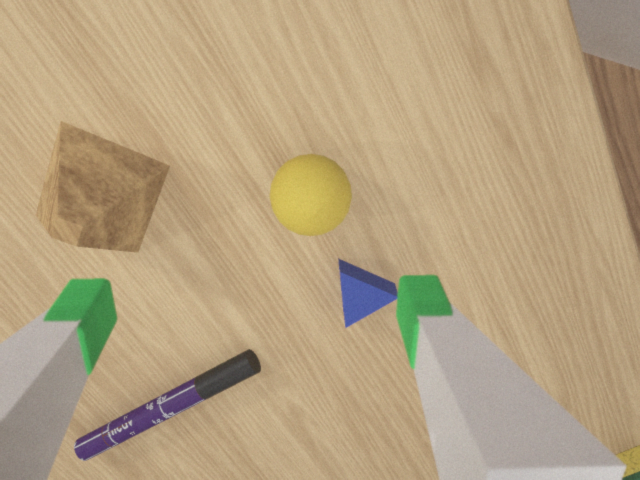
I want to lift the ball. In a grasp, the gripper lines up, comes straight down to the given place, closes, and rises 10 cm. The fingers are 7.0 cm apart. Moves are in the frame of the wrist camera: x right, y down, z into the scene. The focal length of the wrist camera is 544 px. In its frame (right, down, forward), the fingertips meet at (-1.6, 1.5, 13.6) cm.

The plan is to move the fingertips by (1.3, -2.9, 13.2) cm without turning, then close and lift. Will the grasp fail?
Yes.

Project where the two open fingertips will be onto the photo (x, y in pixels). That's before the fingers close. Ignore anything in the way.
(243, 211) and (386, 210)

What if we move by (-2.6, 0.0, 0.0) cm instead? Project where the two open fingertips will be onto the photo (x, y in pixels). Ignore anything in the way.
(7, 301) and (292, 297)

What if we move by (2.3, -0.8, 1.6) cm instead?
(221, 264) and (471, 261)
